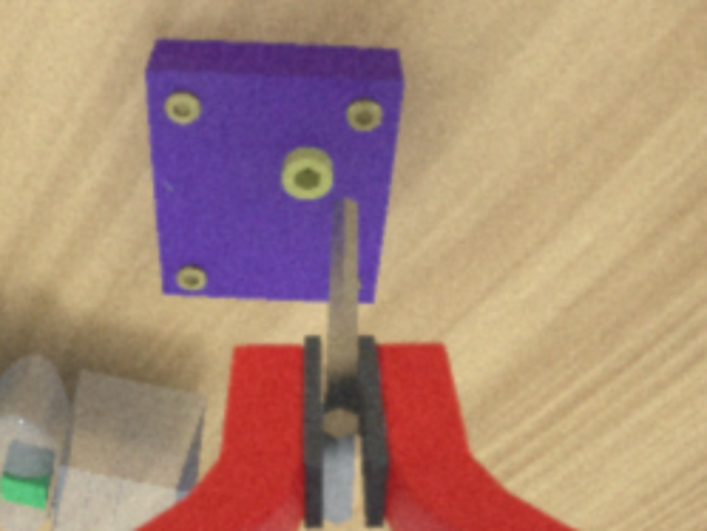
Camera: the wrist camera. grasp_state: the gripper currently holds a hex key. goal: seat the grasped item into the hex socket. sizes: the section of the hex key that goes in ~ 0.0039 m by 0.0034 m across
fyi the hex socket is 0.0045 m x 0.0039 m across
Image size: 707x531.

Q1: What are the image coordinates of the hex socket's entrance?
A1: [307, 179]
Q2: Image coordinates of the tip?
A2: [345, 207]
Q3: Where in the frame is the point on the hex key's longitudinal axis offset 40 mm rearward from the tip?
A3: [339, 442]
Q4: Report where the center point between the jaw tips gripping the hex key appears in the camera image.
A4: [338, 367]
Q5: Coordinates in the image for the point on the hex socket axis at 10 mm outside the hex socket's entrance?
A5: [306, 222]
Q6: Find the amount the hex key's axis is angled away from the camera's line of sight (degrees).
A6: 35 degrees
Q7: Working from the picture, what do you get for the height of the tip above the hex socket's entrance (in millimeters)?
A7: 12.6 mm
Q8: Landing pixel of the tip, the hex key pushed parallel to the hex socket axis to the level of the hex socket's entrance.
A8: [342, 153]
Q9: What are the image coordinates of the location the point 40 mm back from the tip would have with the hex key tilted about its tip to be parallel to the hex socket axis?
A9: [356, 458]
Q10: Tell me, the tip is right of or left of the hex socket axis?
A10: Right
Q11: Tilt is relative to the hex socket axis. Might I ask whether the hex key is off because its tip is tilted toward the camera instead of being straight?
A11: No
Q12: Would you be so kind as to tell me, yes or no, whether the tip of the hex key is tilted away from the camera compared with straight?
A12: Yes
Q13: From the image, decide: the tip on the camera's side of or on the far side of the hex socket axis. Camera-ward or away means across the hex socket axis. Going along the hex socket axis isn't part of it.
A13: Camera's side
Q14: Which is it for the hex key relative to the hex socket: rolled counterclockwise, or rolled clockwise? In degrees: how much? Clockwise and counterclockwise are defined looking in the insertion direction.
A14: Can't tell exactly from this view: probably between 14 degrees clockwise and 18 degrees counterclockwise. I'd look again from closer, or from another side.
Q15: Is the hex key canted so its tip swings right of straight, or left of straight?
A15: Right
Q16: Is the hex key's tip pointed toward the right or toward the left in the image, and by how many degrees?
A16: Toward the right, 2°
